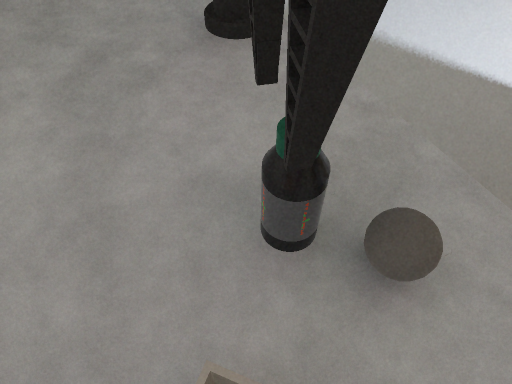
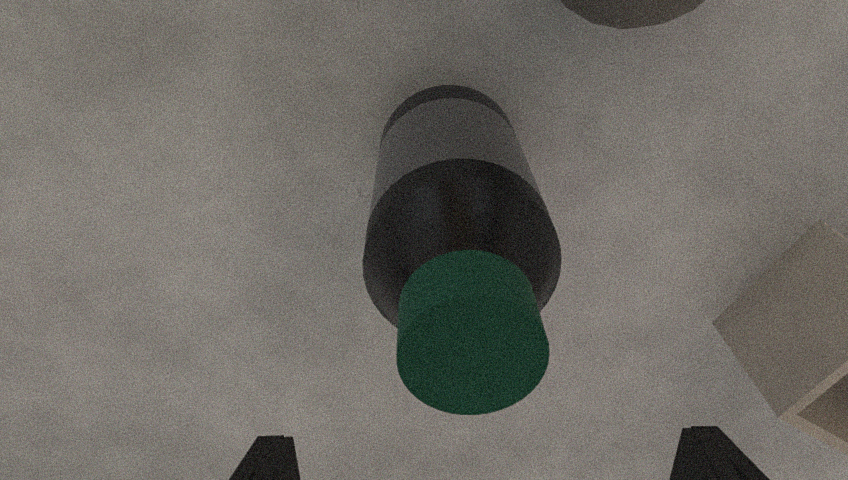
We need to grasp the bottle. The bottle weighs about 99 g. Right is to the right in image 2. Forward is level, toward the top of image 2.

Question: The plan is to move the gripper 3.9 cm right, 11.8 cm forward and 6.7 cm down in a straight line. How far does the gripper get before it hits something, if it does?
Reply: All the way
